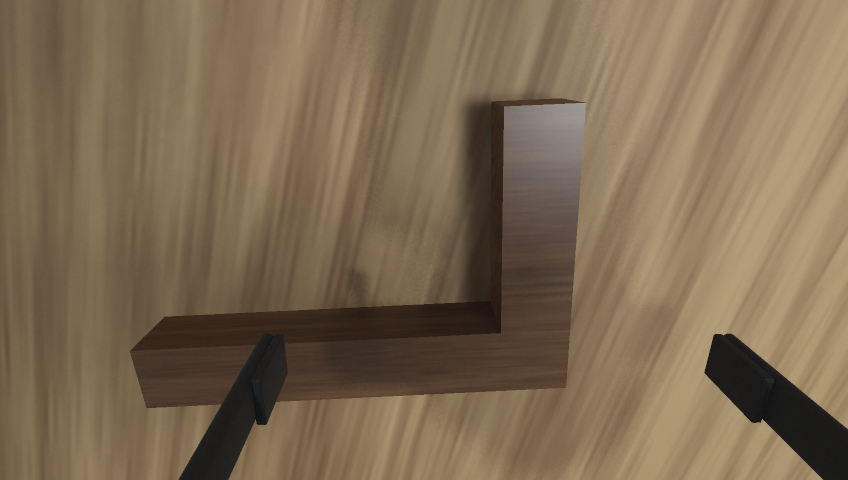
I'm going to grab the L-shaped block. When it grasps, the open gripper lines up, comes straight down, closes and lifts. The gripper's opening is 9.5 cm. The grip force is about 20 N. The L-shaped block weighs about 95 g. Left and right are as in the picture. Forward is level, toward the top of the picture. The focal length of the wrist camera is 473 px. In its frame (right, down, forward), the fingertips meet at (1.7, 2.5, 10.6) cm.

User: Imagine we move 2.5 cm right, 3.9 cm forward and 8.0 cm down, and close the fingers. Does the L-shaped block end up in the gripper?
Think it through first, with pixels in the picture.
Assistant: Open fingertips: (403, 130) and (667, 133)
Their height above the table: 0.5 cm
Way in: clear.
The fingers overlap it by 2.0 cm from their tips.
Width at the pads: 2.5 cm
Once gripped, the pads press on it head-on.
Weight: about 95 g
Center of mass: (411, 309), 7.9 cm horizontally from the middle of where it's gripped
The pads can hold that.
Answer: Yes.

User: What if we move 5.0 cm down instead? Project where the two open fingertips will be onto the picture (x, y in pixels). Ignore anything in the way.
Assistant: (325, 266) and (618, 267)

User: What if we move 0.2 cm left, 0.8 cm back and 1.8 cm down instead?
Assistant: (299, 339) and (654, 339)

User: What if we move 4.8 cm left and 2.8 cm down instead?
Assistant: (136, 299) and (480, 299)

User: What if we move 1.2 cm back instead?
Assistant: (291, 399) and (697, 398)

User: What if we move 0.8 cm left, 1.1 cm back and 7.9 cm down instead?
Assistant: (320, 262) and (564, 263)

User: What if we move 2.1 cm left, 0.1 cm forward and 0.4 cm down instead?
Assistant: (195, 341) and (607, 341)

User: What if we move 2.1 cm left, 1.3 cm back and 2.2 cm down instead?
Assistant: (236, 349) and (578, 349)
